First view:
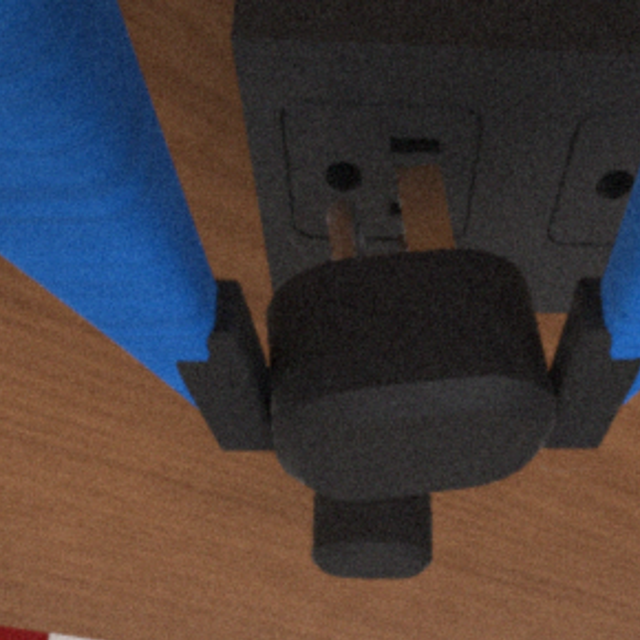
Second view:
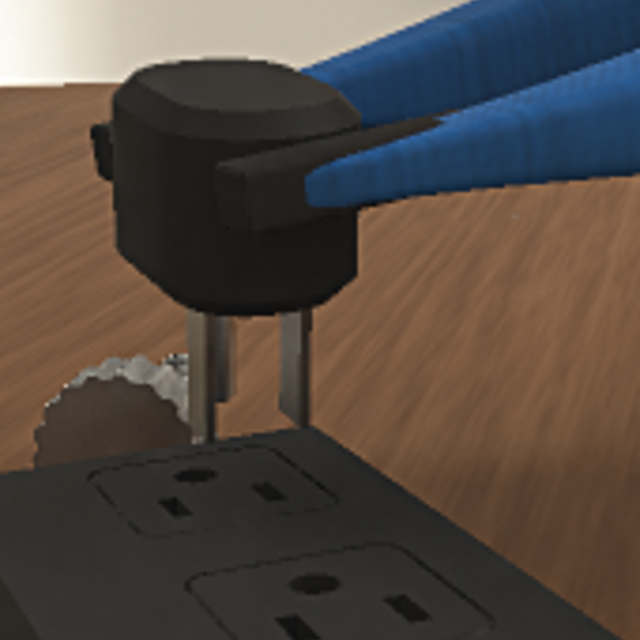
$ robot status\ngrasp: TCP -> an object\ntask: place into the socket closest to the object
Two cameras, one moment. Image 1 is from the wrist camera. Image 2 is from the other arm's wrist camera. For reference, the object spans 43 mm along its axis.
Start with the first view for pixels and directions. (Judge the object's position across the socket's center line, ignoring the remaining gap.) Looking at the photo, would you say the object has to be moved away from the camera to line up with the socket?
Yes
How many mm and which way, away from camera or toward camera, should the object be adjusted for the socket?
3.9 mm away from the camera.
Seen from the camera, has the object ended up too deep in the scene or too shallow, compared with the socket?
Too shallow
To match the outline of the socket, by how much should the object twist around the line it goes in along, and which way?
Clockwise, 3°.
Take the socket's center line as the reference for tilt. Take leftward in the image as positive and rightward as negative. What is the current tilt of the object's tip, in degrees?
6°
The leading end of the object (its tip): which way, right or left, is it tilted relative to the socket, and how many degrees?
Left, 6°
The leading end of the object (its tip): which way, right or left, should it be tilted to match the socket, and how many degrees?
Right, 6°
